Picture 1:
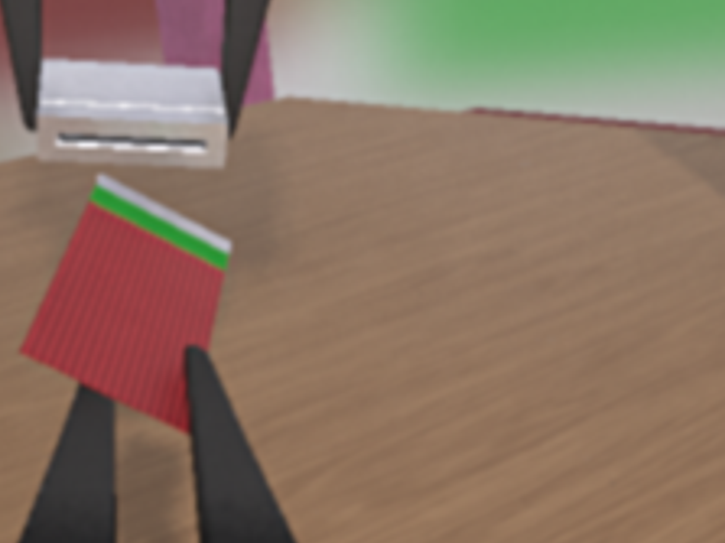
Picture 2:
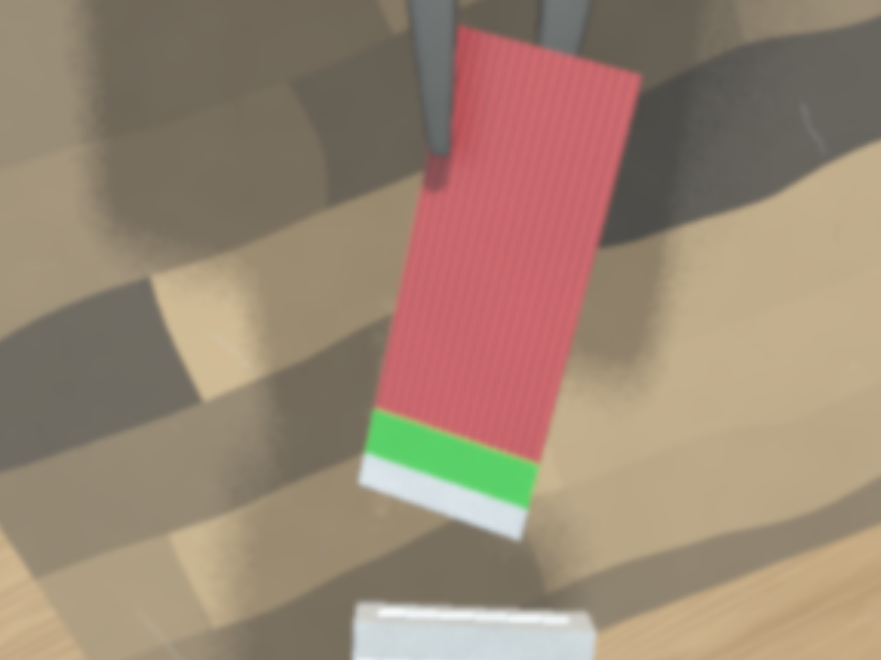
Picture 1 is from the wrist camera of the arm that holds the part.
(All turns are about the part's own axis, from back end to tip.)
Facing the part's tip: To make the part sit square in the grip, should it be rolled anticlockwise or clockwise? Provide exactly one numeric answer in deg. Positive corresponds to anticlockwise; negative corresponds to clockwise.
-24

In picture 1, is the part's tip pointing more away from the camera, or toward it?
away

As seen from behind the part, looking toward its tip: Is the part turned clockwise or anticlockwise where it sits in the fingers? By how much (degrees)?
24 deg clockwise
